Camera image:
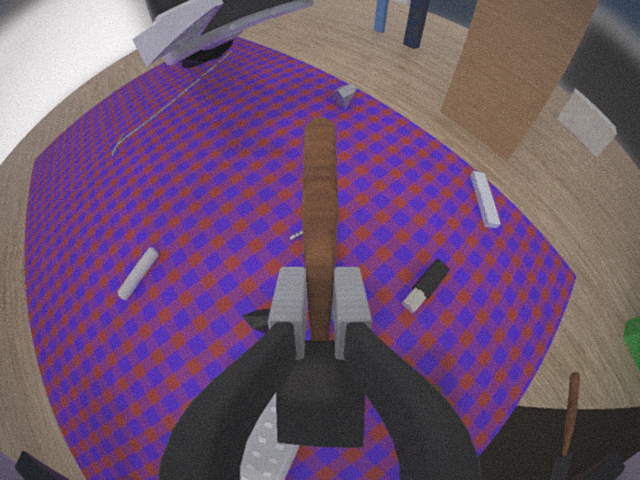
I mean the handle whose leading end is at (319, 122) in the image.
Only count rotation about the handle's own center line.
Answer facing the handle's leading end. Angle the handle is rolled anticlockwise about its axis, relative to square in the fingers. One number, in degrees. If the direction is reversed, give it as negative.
-8
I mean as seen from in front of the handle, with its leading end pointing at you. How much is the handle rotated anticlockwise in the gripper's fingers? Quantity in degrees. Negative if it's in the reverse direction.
-8
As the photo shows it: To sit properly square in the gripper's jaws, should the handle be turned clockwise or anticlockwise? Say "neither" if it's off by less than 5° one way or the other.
Clockwise
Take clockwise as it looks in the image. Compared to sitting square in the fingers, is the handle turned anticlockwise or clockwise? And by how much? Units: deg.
8° anticlockwise
